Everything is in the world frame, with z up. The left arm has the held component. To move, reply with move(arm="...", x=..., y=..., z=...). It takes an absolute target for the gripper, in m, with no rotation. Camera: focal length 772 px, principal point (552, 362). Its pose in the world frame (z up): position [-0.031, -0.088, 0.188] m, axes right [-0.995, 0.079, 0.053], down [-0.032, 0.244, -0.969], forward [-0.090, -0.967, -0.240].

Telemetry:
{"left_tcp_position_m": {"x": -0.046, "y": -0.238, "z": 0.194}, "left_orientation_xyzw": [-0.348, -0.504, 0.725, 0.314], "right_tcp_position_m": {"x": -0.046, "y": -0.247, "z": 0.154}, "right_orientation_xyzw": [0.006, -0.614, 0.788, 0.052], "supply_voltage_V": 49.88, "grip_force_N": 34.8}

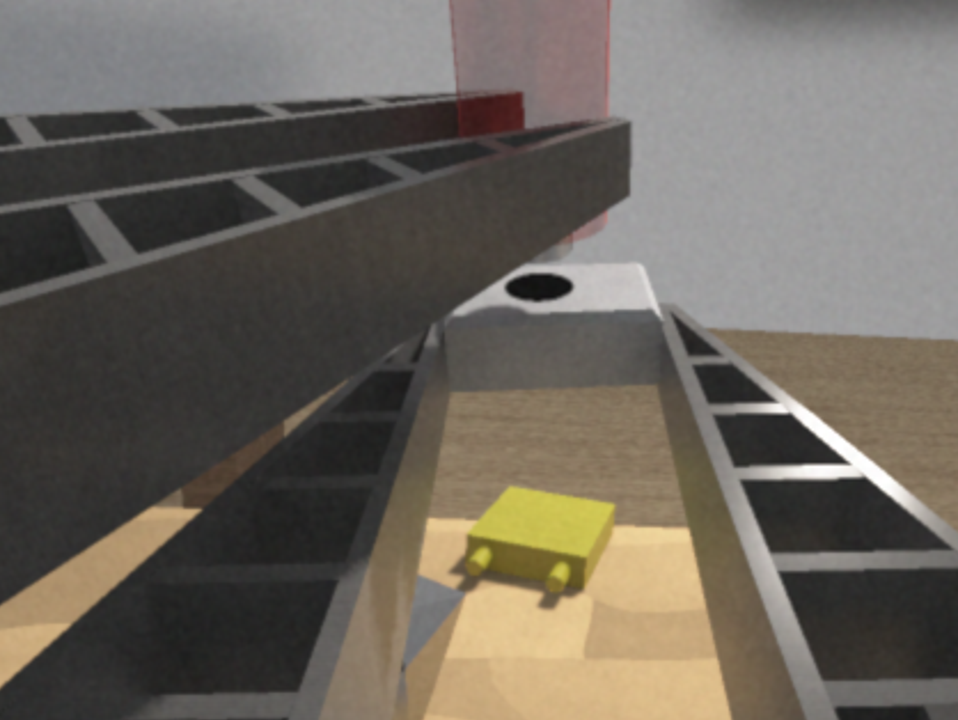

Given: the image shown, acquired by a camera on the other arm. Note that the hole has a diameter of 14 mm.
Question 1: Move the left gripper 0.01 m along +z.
move(arm="left", x=-0.046, y=-0.238, z=0.204)
